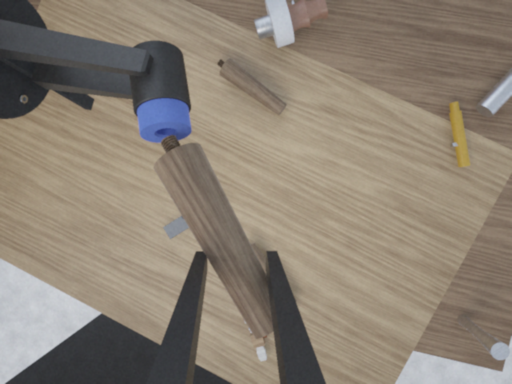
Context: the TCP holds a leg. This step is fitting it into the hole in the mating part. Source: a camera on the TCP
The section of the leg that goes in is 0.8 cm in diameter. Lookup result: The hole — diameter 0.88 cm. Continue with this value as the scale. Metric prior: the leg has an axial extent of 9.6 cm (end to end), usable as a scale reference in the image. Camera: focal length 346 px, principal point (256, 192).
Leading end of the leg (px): (168, 139)
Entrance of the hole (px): (166, 132)
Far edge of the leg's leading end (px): (168, 142)
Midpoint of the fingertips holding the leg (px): (236, 259)
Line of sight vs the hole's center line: 66 deg
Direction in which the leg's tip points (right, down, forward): [-0.50, -0.85, 0.17]
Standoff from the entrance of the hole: 2 mm
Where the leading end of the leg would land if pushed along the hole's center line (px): (167, 134)
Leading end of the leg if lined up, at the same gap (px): (166, 137)

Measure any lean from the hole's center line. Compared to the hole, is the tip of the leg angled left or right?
Left.

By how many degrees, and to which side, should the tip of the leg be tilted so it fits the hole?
19° to the right

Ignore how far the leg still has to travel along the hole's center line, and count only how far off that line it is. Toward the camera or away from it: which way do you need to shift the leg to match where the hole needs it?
Toward

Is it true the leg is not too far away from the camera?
No
